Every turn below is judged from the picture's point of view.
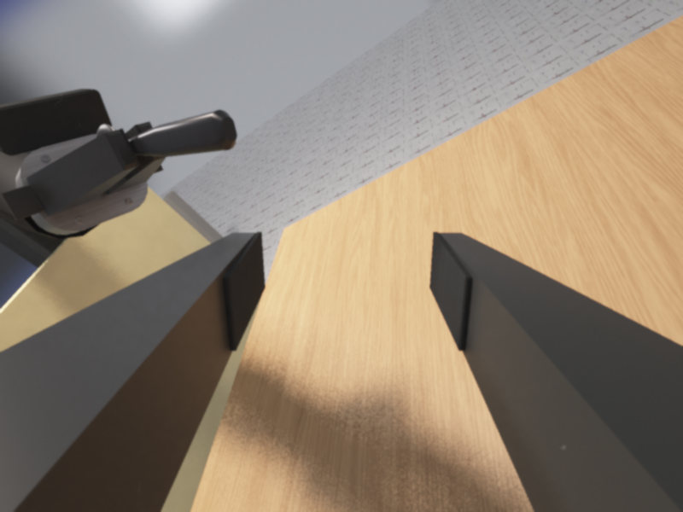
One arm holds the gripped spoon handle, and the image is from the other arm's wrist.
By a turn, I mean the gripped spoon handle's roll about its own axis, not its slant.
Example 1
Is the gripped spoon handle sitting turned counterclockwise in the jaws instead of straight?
No
